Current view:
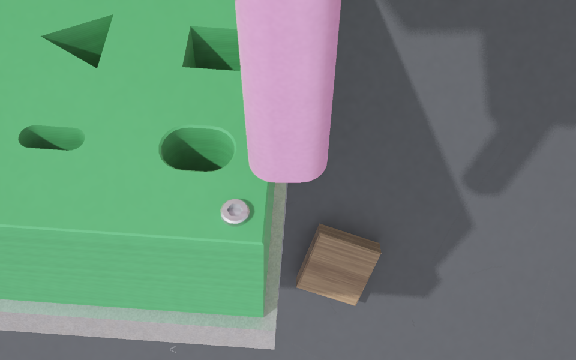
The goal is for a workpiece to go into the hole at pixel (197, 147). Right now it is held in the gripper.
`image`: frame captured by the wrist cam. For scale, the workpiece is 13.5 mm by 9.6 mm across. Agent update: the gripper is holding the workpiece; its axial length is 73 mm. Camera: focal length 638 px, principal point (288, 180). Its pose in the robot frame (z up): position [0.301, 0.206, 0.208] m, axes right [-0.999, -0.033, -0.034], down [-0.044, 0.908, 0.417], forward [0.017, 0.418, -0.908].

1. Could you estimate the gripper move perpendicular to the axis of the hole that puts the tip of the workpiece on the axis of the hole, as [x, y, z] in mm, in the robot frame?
[17.2, -4.3, -6.1]
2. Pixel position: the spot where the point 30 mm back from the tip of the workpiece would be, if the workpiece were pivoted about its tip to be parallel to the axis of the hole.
(295, 33)
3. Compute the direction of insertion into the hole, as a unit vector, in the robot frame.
[0.02, 0.84, -0.54]
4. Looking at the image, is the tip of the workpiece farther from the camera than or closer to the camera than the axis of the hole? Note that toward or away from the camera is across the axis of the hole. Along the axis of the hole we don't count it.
closer
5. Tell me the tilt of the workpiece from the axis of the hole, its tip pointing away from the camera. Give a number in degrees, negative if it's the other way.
-2
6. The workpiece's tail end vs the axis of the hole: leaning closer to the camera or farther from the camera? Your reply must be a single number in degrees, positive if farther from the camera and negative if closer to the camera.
2
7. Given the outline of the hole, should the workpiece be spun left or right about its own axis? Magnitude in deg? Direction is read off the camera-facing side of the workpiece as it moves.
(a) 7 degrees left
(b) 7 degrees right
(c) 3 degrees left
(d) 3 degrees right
c
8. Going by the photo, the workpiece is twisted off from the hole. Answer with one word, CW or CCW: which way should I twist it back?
CW
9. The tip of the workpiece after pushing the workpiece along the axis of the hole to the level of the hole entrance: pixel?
(286, 186)
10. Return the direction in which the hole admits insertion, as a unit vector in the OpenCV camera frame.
[-0.03, 0.54, 0.84]
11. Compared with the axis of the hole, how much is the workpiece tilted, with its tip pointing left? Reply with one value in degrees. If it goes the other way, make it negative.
-2
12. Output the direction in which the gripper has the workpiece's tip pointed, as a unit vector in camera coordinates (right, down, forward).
[0.00, 0.56, 0.83]
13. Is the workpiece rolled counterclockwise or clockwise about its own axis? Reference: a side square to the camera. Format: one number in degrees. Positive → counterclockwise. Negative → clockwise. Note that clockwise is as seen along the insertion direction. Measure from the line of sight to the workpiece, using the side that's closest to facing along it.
0
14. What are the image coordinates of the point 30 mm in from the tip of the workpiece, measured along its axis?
(287, 29)
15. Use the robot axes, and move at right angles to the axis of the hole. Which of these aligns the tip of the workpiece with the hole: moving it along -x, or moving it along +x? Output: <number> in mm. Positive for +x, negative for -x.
17.2
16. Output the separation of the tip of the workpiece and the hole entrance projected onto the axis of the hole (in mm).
8.1 mm
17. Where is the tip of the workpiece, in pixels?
(287, 161)
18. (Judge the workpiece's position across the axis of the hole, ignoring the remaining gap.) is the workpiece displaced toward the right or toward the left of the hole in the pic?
toward the right
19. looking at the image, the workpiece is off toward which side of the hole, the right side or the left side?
the right side
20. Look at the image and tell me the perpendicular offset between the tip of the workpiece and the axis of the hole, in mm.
18.8 mm
